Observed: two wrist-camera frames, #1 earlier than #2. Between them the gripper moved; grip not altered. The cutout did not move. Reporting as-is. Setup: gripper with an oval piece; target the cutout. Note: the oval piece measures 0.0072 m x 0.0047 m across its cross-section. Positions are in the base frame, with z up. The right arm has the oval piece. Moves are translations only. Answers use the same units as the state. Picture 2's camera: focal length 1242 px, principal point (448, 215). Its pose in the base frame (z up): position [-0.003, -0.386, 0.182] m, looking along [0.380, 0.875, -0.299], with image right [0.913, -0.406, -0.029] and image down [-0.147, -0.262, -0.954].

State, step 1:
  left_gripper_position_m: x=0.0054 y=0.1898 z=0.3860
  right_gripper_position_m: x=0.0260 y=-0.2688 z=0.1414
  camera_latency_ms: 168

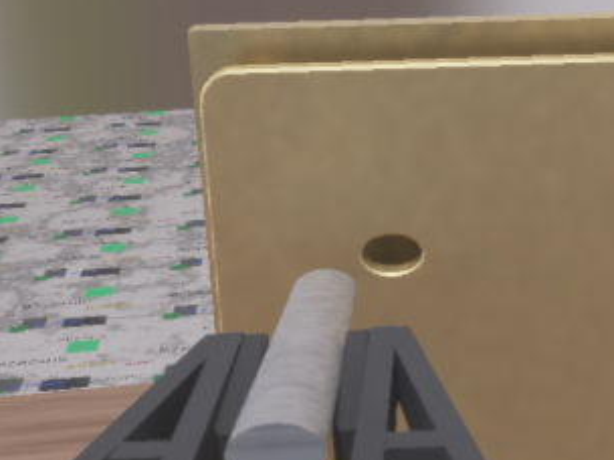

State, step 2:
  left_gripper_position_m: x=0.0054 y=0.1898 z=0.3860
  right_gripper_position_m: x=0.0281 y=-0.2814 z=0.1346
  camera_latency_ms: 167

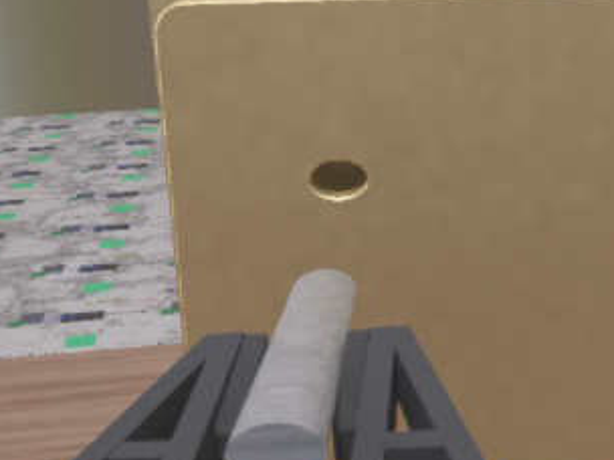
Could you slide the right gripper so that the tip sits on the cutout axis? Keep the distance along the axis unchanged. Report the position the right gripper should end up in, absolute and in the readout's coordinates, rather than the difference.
x=0.0286 y=-0.2816 z=0.1420
